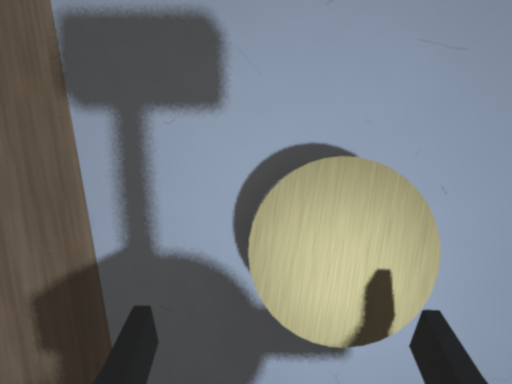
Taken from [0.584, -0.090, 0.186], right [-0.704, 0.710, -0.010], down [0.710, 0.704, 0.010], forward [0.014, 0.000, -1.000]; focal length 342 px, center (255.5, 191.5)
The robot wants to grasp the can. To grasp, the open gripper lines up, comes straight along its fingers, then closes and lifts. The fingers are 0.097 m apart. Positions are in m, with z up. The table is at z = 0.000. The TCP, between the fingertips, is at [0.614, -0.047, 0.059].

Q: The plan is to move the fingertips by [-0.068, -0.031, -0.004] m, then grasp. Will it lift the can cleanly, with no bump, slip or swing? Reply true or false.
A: false

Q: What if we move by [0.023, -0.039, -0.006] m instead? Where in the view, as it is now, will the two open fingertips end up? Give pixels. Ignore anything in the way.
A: [49, 289] and [295, 293]

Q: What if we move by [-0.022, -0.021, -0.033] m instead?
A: [176, 233] and [384, 235]

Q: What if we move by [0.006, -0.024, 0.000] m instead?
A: [99, 290] and [358, 294]
